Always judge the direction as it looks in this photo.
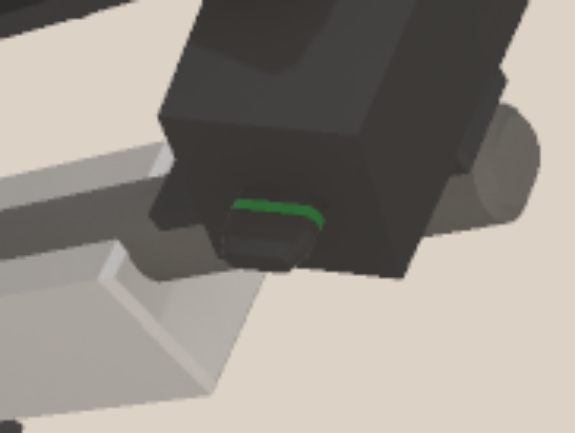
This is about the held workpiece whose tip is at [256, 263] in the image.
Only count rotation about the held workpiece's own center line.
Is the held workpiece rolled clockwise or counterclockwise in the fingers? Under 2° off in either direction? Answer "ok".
Clockwise
